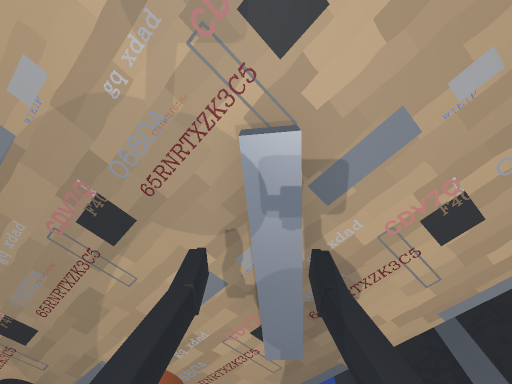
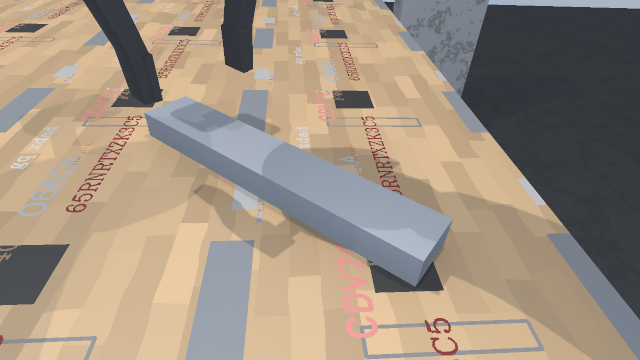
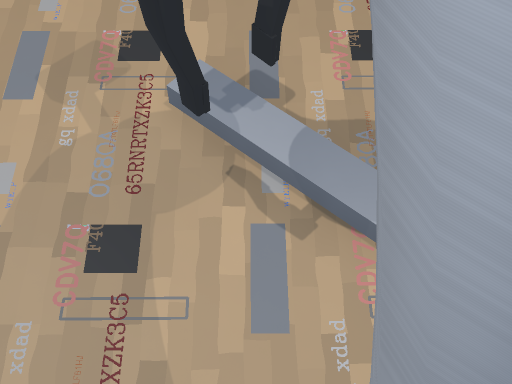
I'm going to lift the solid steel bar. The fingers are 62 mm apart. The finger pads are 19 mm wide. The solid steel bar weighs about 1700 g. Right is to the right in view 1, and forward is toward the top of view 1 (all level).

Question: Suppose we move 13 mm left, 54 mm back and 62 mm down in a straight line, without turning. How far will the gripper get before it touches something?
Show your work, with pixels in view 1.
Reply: Path of the gripper's tip: (258, 262) to (245, 260)
Height above the table: 66 mm to 4 mm
After 61 mm, a finger hits the solid steel bar at (290, 252).
Answer: About 61 mm
